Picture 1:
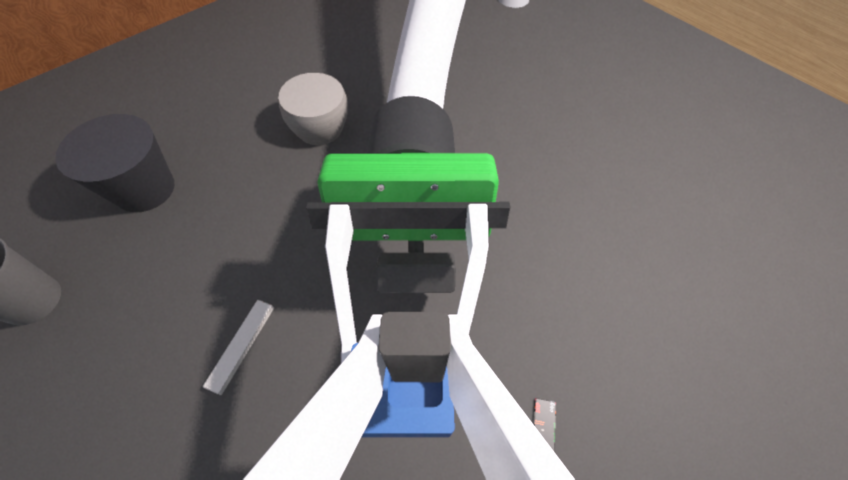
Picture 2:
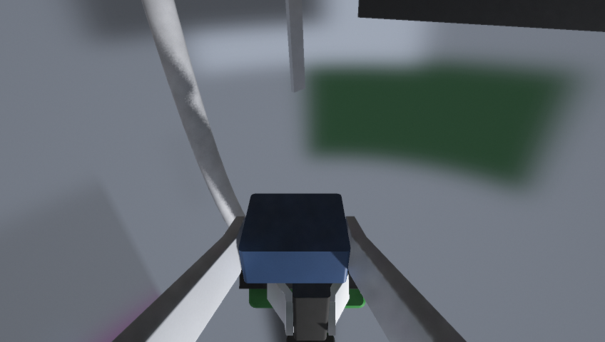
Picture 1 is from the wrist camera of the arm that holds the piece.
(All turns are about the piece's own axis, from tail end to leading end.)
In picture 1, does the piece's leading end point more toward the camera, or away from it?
Away
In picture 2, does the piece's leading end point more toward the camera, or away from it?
Toward
